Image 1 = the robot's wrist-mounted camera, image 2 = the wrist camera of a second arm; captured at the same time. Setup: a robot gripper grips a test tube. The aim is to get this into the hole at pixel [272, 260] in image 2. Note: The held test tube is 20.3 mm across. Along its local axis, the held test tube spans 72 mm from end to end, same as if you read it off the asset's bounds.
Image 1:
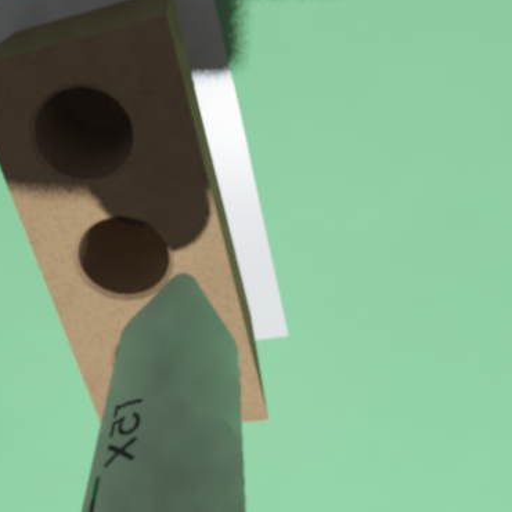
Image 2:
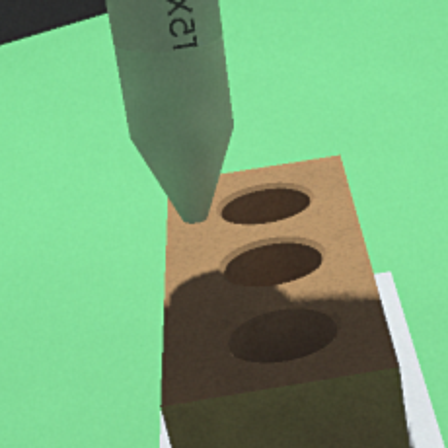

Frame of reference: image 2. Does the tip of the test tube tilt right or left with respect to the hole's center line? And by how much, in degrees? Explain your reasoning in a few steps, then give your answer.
Tip at (195, 218)
30 mm back along its center line: (172, 69)
If it were straight, that would be at (162, 71)
The difference has a component of 10.7 px right
At about 5.33 px/mm, that's 10.7 / 5.33 = 2.0 mm
Its tail end leans asin(2.0 / 30) = 4° that way, so its tip points left
=> left, 4°
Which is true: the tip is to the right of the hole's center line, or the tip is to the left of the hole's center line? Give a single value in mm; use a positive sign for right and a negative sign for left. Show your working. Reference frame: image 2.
Tip at (195, 218), hole at (272, 260)
Gap along the axis ≈ 11.8 mm
Pushed straight in, it lands at (206, 270)
Its miss has a component of 66.6 px left
Scale that way ≈ 4.8 px/mm
Offset = 66.6 / 4.8 = 13.9 mm
=> -13.9
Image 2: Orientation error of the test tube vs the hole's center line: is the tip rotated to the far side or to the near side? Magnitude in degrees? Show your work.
If it were straight, the test tube would be seen about 67° from end-on
It's seen about 68° from end-on
Its tail end leans 68 - 67 = 1° to the far side, so its tip points to the near side
=> near side, 1°
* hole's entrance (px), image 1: (122, 259)
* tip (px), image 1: (184, 283)
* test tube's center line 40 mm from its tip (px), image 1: (166, 475)
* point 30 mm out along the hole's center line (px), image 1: (105, 358)
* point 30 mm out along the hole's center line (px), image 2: (246, 121)
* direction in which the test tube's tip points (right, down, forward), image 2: [0.05, 0.83, 0.56]
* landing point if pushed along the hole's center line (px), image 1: (184, 250)
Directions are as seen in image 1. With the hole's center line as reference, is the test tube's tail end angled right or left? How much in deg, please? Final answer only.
left, 3°
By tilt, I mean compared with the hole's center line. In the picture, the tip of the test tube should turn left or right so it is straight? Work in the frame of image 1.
left
